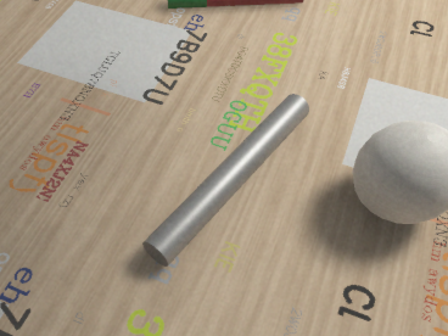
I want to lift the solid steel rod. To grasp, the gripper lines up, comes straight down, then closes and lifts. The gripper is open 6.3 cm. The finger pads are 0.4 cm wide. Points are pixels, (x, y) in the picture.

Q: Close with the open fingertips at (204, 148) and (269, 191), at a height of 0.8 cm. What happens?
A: It's held firmly, and lifts cleanly.
